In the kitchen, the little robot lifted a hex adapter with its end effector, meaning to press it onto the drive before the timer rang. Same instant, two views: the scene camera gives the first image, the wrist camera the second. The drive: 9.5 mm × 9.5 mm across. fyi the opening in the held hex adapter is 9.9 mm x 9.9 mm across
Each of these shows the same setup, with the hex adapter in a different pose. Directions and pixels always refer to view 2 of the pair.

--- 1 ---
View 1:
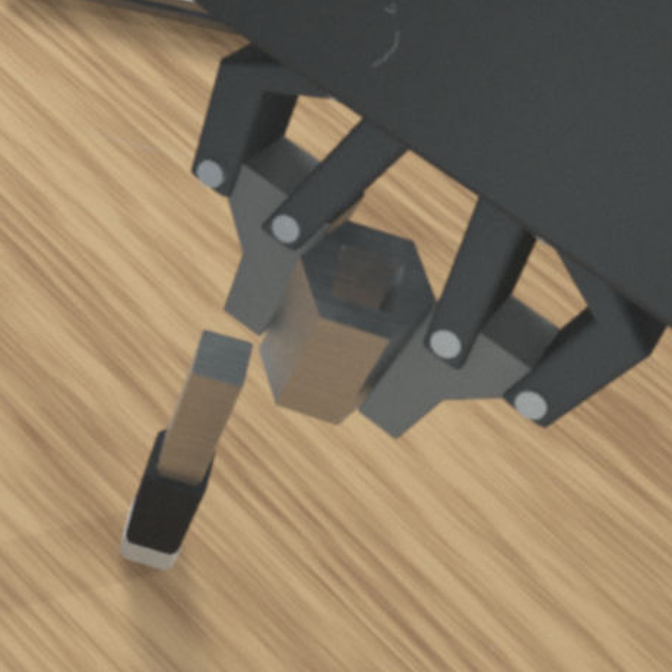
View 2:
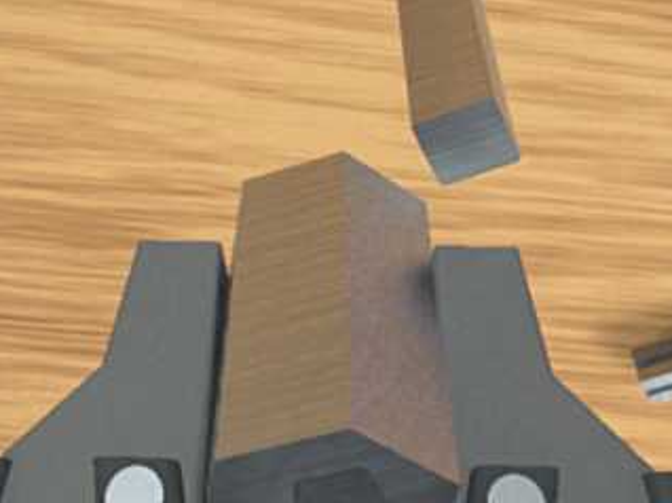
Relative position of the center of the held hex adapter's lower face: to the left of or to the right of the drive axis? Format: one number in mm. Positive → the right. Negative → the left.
-15.6

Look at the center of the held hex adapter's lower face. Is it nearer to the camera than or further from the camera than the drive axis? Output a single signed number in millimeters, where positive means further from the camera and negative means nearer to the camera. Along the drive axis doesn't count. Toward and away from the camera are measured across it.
3.8

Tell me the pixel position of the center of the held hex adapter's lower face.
(326, 228)

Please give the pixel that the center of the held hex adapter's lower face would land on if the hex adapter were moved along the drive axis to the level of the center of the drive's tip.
(326, 180)

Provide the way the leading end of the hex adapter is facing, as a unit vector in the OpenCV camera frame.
[0.02, -0.52, 0.85]

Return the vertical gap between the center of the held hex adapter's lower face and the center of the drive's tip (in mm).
7.4

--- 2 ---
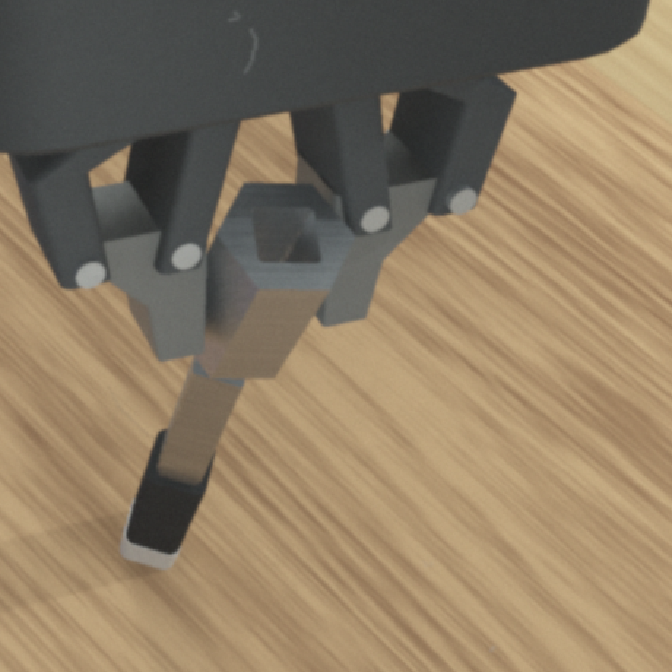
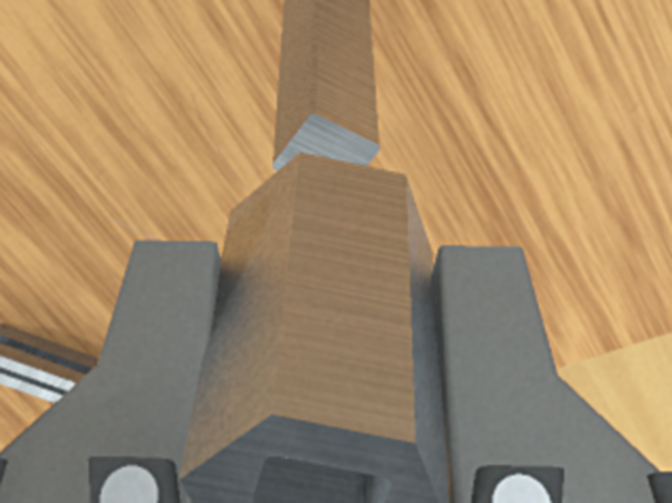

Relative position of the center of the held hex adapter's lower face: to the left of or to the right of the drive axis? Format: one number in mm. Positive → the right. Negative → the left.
0.7

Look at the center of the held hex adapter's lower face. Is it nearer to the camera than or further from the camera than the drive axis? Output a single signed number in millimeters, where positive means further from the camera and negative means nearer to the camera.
-1.2

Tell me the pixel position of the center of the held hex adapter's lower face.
(332, 230)

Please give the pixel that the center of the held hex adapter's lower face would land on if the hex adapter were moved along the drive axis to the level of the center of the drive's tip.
(331, 149)

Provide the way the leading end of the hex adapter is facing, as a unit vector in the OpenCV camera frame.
[0.06, -0.49, 0.87]

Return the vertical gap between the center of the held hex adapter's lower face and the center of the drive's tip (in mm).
13.2
